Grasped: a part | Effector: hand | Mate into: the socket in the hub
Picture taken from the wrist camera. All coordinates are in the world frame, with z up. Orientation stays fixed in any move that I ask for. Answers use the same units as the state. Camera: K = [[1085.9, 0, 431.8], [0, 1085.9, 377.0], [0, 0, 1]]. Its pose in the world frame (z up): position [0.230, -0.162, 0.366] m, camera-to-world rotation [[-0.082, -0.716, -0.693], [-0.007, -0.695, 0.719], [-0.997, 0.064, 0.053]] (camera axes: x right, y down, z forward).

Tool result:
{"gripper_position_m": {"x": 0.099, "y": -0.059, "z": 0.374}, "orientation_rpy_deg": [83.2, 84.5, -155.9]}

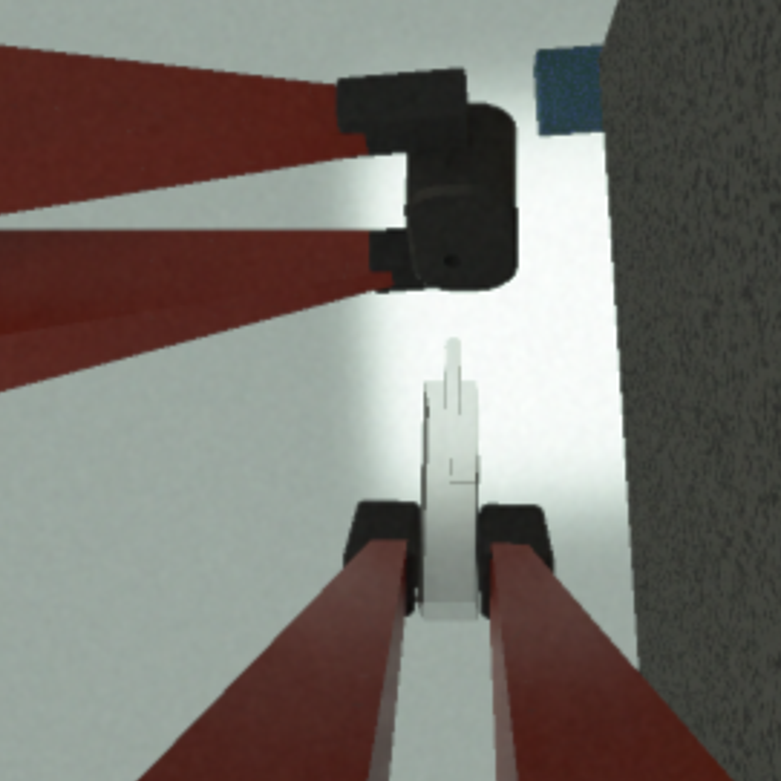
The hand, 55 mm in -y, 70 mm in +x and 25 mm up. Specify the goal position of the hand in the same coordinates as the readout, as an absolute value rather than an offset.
{"x": 0.169, "y": -0.114, "z": 0.399}
